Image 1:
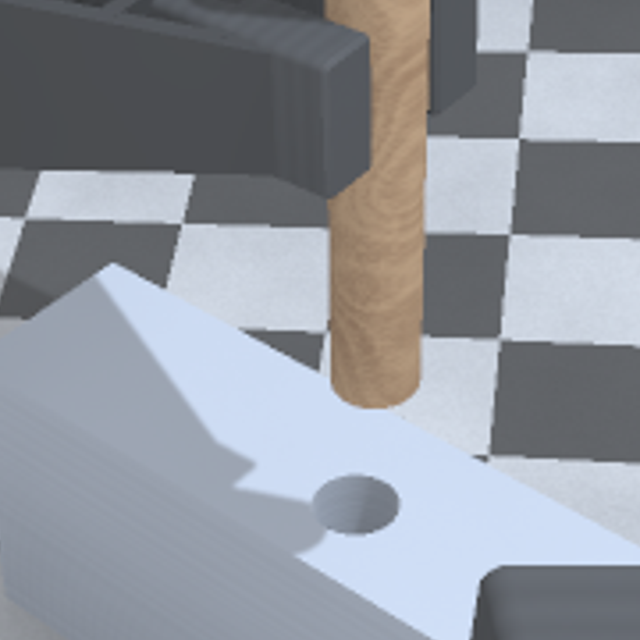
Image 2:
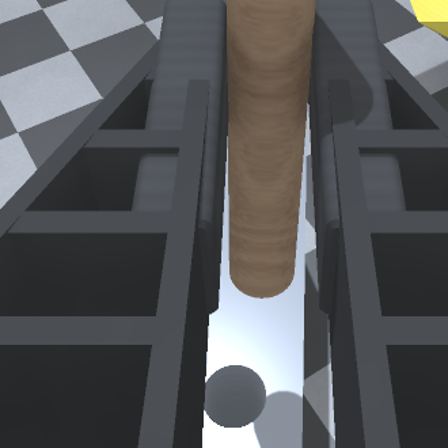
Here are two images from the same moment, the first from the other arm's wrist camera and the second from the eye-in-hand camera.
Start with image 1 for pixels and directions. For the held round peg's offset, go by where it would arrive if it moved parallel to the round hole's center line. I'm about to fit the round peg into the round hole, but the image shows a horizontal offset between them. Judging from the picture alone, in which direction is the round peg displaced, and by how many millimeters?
Right, 2.1 mm.
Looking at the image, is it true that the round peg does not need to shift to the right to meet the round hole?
Yes
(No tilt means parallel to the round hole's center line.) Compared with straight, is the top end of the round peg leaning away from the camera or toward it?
Toward
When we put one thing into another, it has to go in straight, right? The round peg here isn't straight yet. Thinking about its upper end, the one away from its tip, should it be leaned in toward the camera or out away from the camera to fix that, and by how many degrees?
Out away from the camera, 2.4 degrees.
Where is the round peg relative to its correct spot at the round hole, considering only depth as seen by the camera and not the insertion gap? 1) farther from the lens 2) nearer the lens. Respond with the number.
2
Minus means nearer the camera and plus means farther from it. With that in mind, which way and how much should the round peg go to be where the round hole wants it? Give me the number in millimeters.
+7.6 mm
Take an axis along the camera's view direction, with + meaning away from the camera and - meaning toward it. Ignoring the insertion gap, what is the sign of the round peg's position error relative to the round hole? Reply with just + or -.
-
